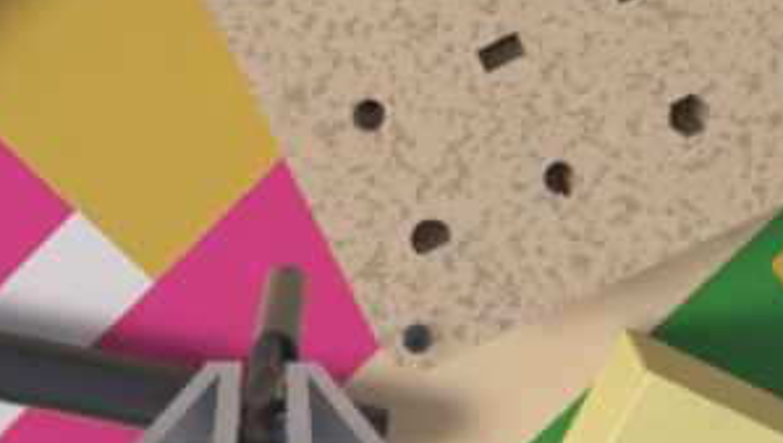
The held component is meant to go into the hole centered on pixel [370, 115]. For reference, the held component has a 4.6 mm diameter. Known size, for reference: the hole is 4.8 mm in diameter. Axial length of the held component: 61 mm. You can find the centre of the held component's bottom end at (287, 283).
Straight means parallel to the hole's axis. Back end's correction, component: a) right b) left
a

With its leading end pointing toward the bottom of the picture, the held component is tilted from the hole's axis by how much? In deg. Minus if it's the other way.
2

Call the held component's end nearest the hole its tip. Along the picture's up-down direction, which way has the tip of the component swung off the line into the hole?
Downward

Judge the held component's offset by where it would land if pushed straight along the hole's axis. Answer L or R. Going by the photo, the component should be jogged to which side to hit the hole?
R

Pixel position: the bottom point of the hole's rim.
(370, 131)

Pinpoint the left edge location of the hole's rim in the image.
(354, 115)

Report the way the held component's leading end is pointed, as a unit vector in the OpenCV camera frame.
[-0.03, -0.27, 0.96]

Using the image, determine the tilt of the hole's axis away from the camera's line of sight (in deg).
12 degrees

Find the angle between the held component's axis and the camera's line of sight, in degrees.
14 degrees

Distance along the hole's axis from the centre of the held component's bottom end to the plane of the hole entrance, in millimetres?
Hard to tell from nearly end-on: roughly 60 to 91 mm. A side view would settle it.

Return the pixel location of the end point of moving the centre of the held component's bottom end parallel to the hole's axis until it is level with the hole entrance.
(289, 119)
